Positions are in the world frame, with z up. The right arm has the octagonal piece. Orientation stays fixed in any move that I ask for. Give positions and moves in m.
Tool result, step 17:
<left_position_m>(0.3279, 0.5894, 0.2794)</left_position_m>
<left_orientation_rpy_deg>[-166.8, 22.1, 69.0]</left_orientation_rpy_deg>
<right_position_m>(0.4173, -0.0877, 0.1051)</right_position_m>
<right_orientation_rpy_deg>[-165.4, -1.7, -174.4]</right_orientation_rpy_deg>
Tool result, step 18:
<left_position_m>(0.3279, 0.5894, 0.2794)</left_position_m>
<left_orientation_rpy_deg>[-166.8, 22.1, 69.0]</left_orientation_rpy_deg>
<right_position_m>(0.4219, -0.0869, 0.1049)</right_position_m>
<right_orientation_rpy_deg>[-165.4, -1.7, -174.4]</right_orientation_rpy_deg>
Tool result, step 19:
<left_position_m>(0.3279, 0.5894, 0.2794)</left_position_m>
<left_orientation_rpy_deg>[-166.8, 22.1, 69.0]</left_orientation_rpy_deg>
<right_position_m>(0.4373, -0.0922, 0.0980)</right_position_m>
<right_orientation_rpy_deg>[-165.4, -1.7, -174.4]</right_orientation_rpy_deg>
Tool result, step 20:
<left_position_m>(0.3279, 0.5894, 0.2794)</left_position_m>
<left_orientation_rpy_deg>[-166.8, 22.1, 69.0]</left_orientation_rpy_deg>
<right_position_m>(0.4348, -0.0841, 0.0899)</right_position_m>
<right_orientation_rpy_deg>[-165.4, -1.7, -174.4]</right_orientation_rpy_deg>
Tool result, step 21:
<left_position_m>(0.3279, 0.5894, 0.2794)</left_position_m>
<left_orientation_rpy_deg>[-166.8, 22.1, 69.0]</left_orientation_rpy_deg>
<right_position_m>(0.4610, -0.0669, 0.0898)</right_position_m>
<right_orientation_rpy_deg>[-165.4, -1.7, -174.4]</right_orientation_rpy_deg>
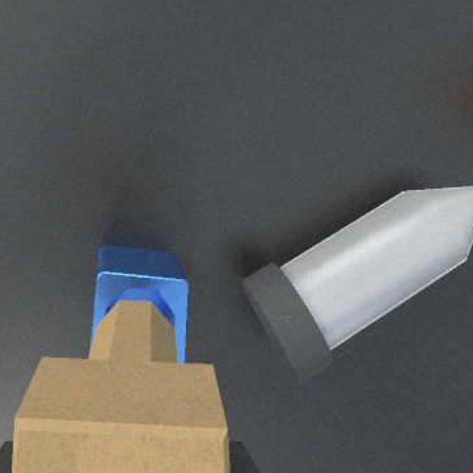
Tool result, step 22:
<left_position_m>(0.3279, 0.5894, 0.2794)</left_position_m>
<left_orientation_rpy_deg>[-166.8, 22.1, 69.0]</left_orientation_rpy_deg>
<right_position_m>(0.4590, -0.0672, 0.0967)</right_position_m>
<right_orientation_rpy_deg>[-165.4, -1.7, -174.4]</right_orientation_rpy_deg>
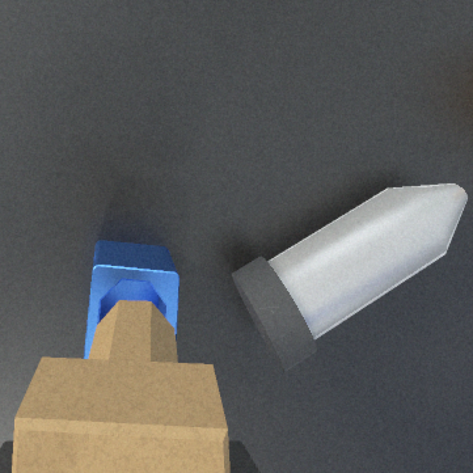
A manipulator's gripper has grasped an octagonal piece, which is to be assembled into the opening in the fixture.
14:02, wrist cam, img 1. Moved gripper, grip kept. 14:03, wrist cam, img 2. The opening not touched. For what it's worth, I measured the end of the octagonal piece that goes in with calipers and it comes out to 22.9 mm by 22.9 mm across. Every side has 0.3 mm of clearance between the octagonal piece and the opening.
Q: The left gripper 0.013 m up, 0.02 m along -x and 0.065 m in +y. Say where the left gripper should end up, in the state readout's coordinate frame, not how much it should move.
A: (0.3079, 0.6544, 0.2924)
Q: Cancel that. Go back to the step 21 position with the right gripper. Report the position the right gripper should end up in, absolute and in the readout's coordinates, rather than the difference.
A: (0.4610, -0.0669, 0.0898)
